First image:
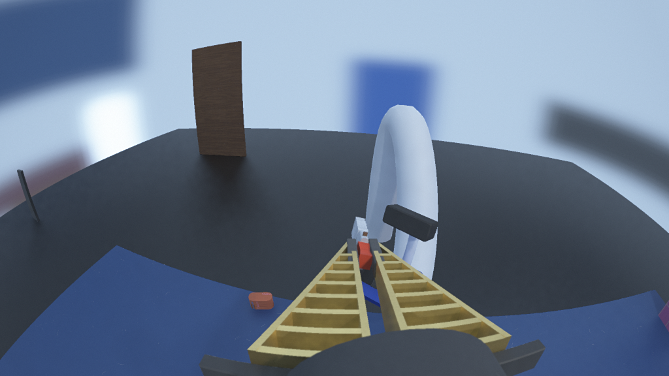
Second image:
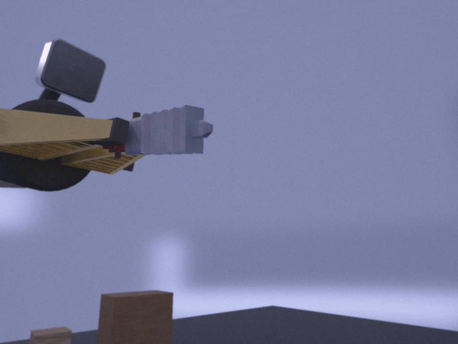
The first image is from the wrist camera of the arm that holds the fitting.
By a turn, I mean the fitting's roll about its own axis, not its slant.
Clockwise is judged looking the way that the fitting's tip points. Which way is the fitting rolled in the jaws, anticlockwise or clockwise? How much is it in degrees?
12 degrees clockwise
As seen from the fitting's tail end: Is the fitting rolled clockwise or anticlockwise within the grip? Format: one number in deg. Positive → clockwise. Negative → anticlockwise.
12
